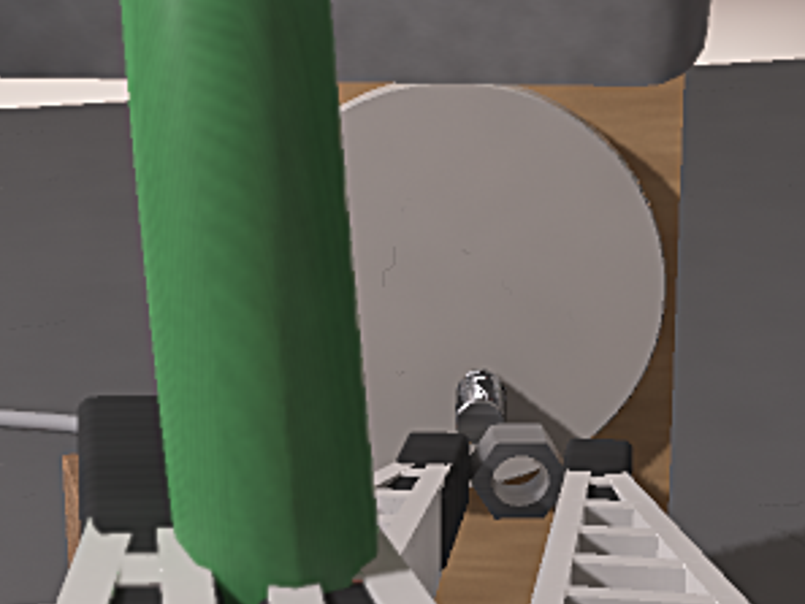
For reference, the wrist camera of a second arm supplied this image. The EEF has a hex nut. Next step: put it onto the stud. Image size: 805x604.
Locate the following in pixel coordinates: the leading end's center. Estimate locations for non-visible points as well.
(514, 460)

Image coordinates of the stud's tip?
(479, 423)

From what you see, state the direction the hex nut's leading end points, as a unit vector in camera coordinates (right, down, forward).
[0.10, -0.40, 0.91]

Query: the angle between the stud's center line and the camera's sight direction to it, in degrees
19.0

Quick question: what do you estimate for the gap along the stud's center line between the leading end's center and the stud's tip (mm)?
12

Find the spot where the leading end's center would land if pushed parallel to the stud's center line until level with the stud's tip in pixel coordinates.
(514, 435)

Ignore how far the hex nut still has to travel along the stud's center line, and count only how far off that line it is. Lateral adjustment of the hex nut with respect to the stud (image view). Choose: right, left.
Left

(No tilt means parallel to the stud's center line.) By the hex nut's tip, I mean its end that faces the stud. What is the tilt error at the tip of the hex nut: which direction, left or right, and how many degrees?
Left, 7.1°

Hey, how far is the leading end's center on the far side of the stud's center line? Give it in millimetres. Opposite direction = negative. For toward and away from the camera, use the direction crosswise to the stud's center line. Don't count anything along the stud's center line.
2

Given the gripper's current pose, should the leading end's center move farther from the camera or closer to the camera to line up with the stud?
Closer
